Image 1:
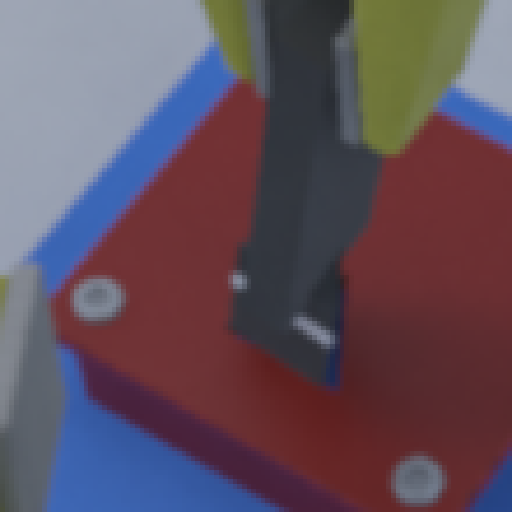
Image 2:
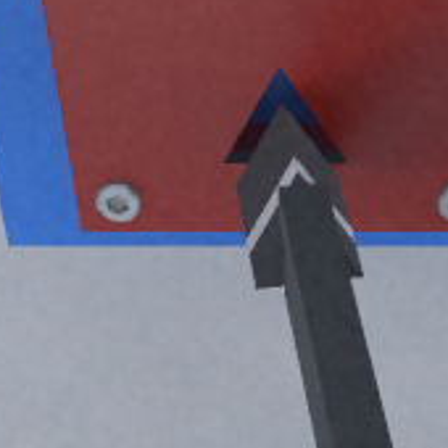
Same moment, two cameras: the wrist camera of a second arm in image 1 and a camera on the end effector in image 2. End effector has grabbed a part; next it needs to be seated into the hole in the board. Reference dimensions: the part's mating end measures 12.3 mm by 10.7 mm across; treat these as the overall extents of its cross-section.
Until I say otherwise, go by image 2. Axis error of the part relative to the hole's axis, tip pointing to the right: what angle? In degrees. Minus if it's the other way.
-11
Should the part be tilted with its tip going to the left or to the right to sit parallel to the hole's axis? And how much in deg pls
right, 11 deg
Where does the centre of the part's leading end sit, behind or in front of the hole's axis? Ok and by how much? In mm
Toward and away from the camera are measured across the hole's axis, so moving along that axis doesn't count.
behind, 2 mm
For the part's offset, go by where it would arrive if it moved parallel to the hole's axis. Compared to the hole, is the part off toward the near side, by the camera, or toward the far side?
Toward the far side, 2 mm.
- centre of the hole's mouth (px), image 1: [303, 331]
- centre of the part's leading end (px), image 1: [293, 335]
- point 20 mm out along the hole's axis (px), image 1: [290, 229]
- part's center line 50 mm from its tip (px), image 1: [332, 109]
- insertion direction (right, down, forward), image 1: [-0.02, 0.49, 0.87]
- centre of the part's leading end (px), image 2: [284, 152]
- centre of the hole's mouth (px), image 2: [283, 131]
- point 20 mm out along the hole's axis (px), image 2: [273, 230]
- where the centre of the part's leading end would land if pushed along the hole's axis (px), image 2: [285, 145]
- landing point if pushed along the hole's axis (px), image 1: [294, 343]
